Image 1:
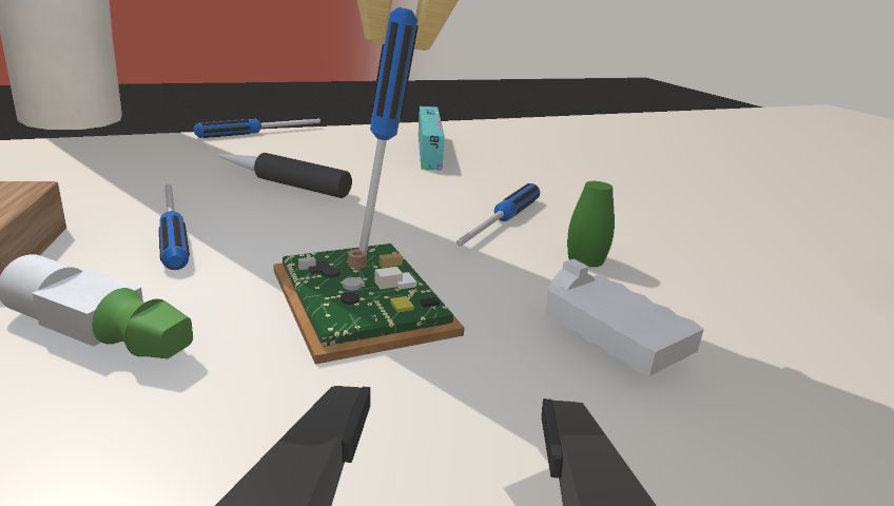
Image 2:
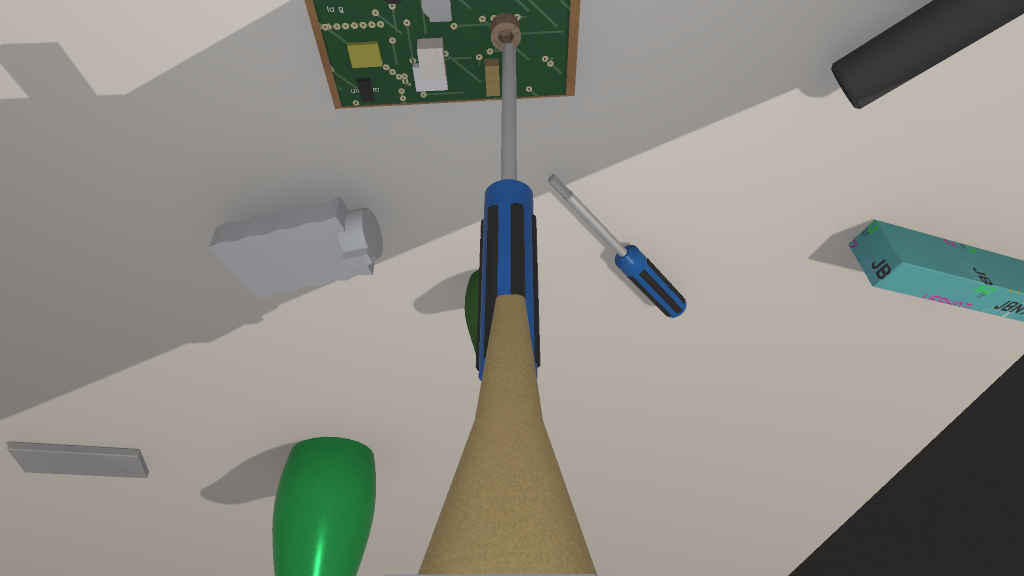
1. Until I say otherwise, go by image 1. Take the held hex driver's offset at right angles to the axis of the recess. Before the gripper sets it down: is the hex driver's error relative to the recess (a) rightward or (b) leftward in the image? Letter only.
a

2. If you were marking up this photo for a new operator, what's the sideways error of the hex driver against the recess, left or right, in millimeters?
Right, 2.4 mm

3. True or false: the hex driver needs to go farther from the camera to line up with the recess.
False

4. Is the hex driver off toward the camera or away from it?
away

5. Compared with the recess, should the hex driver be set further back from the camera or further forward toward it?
Further forward

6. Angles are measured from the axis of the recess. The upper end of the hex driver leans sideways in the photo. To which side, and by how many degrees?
Right, 8°

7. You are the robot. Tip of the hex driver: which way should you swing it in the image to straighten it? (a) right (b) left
a

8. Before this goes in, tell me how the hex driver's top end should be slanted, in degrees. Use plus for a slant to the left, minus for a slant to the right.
+8°
